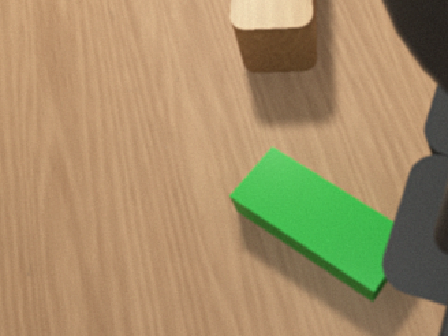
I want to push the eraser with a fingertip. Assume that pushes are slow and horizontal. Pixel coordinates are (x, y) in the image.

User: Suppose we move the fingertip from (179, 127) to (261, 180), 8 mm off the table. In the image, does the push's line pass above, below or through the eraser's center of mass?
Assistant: Through it

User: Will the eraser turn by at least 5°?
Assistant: No.
